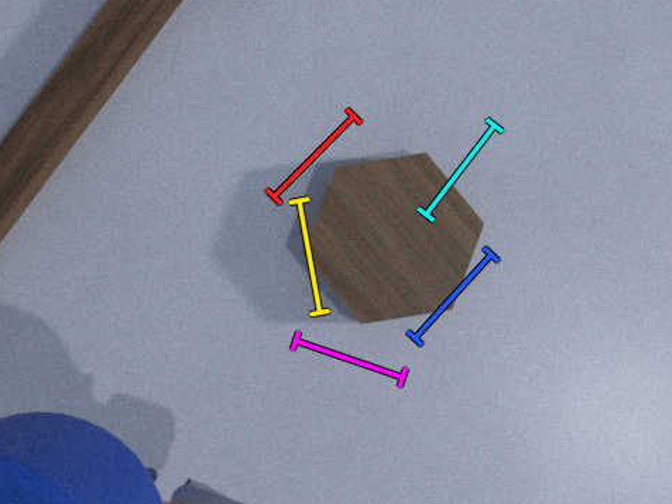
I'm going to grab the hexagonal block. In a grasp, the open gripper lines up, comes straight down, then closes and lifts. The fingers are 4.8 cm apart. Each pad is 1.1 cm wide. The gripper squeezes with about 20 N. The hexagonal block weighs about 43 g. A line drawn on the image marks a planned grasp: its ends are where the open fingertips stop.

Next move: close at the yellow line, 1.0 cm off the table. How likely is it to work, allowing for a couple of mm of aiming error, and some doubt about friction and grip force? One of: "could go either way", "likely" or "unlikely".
unlikely
